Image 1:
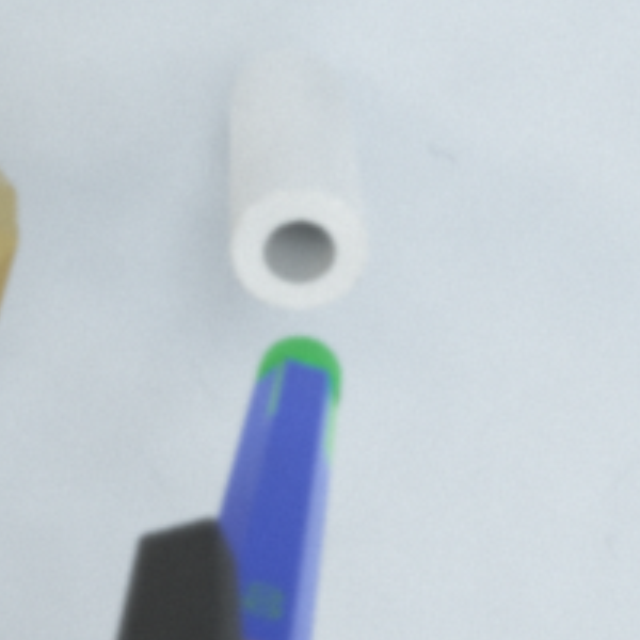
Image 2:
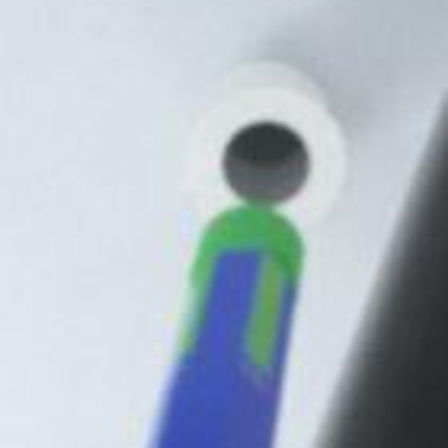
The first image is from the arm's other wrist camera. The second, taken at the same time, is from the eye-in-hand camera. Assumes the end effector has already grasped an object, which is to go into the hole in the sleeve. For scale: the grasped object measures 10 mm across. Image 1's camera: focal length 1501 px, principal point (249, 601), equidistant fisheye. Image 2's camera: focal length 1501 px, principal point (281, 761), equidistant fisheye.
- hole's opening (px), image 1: (299, 252)
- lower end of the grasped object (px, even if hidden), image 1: (300, 373)
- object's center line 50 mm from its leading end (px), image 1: (266, 551)
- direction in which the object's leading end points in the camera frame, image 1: [0.09, -0.45, 0.89]
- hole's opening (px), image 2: (266, 164)
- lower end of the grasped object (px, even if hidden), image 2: (252, 247)
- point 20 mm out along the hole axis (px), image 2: (266, 186)
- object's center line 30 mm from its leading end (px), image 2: (216, 416)
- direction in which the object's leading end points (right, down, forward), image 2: [0.08, -0.71, 0.70]
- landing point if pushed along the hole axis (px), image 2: (254, 196)
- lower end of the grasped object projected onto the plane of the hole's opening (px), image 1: (291, 228)
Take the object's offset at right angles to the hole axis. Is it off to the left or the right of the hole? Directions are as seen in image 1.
left
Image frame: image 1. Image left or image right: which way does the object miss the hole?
Image left
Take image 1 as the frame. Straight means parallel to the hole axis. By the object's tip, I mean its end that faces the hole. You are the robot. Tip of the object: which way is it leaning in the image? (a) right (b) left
a
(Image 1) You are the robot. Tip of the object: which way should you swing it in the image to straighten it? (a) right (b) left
b
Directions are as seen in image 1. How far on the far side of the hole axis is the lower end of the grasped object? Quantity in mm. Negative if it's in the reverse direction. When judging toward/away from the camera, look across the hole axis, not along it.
-4.0
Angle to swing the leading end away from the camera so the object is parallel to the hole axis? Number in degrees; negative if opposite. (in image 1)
-16
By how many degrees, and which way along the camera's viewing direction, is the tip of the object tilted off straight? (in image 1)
16° away from the camera
